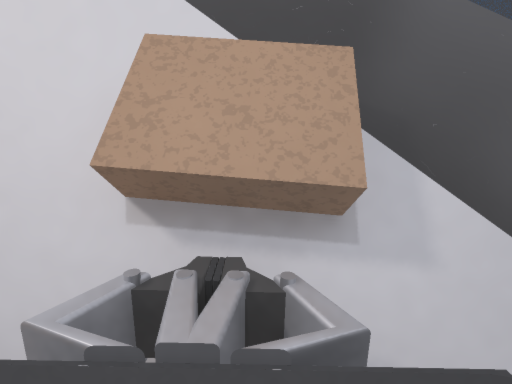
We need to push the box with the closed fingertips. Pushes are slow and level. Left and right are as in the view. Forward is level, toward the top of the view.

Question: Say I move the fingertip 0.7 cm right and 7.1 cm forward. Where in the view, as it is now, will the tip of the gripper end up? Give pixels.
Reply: [242, 128]

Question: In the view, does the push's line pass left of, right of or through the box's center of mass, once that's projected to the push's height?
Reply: Through it

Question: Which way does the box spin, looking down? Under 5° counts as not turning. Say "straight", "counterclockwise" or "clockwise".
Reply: straight

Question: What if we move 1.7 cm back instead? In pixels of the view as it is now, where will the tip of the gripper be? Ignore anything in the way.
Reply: [216, 338]
